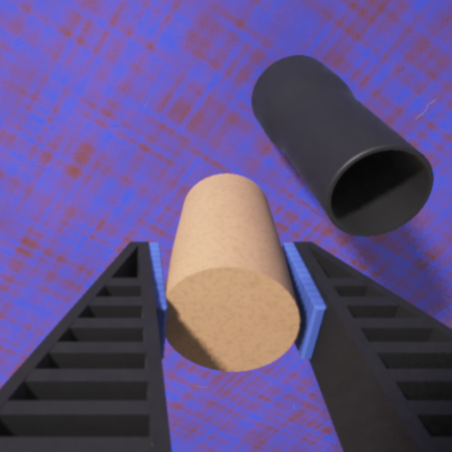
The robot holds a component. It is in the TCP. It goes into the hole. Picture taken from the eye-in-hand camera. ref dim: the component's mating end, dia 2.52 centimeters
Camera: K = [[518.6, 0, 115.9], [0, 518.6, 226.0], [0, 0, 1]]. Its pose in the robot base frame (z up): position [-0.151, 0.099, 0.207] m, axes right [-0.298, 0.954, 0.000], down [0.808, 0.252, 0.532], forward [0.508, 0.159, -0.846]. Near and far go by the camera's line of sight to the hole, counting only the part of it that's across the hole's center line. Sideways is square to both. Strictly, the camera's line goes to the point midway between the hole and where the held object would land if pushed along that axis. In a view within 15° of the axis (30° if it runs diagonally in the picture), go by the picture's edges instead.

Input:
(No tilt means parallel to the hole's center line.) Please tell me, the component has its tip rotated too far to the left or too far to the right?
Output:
Too far to the right.

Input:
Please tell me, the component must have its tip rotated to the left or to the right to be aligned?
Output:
To the left.

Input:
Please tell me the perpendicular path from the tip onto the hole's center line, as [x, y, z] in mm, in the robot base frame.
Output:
[-15.7, 39.2, 0.0]

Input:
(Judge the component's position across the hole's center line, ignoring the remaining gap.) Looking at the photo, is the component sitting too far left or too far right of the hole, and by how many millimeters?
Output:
Too far left, 36 mm

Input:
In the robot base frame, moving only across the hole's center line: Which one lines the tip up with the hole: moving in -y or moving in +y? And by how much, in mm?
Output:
+y, 39 mm

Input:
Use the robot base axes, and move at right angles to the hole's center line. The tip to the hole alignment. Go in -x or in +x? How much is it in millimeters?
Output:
-x, 16 mm

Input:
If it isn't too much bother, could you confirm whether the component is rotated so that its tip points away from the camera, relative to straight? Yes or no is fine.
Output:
Yes

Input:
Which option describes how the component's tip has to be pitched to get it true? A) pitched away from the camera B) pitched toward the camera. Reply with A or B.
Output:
B

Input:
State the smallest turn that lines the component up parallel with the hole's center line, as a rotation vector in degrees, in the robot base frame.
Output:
[-9, -2, 0]
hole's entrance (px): (379, 193)
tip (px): (225, 211)
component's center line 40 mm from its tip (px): (227, 308)
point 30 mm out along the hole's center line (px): (437, 258)
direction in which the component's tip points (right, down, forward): [0.17, -0.51, 0.84]
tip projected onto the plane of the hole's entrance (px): (222, 204)
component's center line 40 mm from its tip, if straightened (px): (260, 312)
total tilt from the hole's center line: 10°
